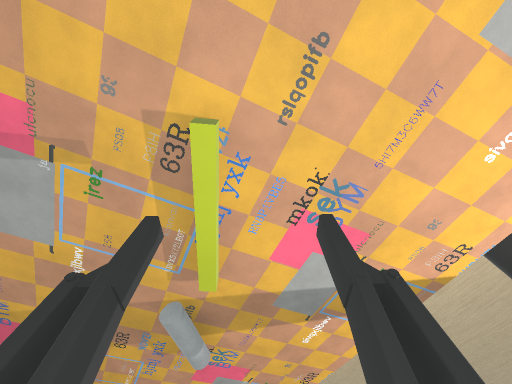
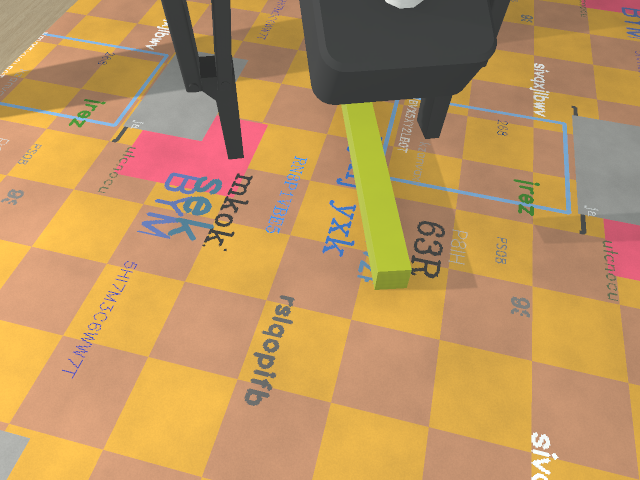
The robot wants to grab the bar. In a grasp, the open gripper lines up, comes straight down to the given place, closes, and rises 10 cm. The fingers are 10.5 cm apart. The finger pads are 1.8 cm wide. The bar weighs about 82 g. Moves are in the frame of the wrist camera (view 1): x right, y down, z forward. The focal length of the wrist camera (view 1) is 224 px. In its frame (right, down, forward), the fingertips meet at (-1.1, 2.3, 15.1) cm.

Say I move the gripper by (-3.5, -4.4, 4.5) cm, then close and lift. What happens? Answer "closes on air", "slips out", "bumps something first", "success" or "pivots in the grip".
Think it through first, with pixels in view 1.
Open fingertips: (143, 168) and (263, 167)
Their height above the table: 2.5 cm
Way in: clear.
Between the pads: nothing. They close 0.5 cm short of it.
Answer: closes on air

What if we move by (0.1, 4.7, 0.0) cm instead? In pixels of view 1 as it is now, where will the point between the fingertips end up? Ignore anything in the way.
(241, 296)

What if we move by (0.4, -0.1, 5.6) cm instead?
(248, 215)

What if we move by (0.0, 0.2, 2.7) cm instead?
(242, 223)

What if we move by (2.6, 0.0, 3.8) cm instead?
(273, 219)
